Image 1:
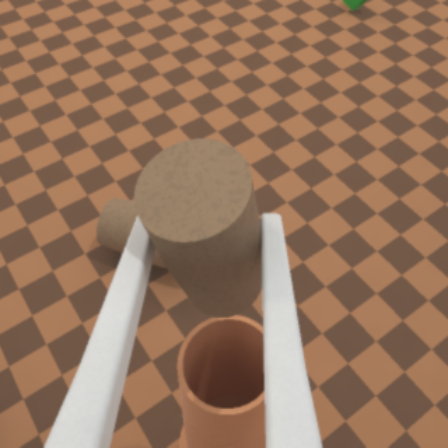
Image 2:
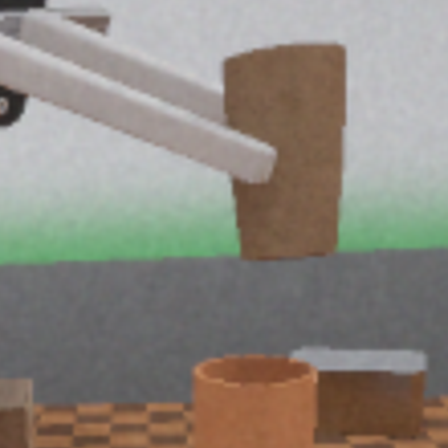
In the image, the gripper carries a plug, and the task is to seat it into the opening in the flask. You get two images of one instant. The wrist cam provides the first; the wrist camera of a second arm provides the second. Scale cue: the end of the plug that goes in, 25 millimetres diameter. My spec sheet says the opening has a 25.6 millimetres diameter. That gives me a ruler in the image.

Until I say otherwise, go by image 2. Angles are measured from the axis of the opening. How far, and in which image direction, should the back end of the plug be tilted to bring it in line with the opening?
3° to the right
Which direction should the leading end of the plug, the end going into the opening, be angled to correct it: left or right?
left
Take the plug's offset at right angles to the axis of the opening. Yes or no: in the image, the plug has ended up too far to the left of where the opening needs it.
No
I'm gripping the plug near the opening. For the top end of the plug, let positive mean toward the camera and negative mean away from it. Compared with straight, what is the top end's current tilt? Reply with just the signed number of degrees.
-11
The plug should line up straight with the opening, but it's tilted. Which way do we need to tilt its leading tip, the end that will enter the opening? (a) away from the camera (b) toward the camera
a
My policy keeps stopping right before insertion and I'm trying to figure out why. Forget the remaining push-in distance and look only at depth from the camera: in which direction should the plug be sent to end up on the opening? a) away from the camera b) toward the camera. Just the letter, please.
a
